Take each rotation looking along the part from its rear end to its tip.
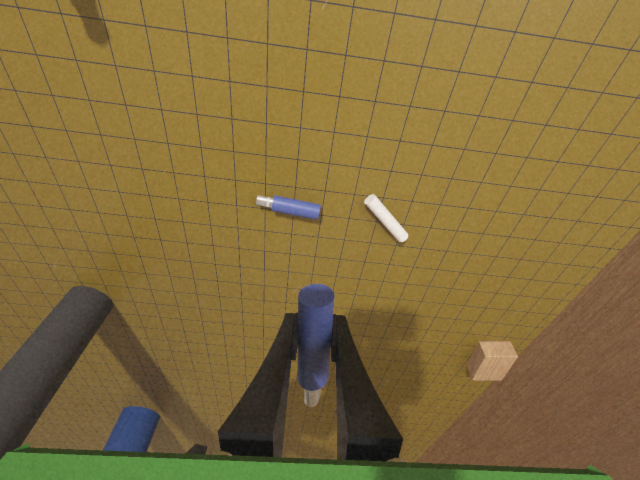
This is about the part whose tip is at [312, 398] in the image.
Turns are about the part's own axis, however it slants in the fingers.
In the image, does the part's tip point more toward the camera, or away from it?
away

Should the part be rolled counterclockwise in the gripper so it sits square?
yes

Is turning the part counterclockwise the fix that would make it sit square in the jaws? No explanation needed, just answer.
yes
